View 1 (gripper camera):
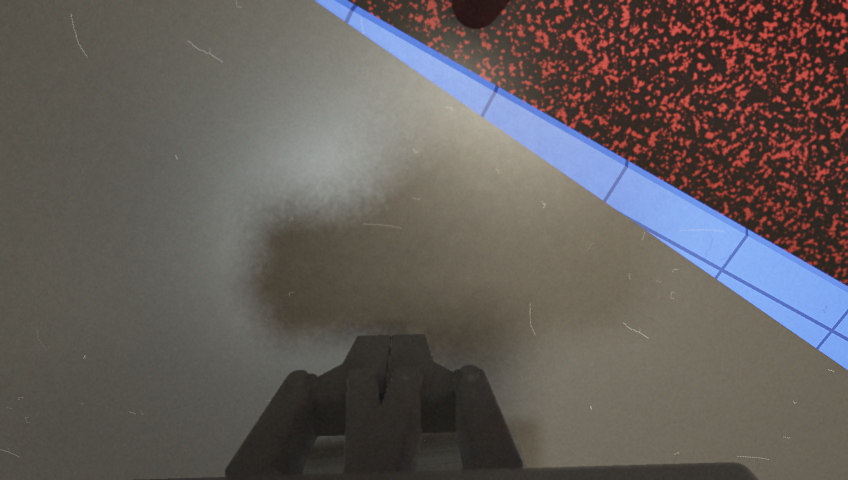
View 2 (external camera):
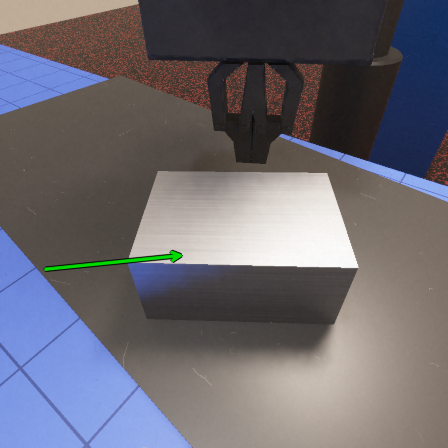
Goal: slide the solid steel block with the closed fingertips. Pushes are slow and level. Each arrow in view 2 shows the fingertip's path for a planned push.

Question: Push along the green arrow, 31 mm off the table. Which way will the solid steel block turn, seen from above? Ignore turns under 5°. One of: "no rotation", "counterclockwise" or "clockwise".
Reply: counterclockwise
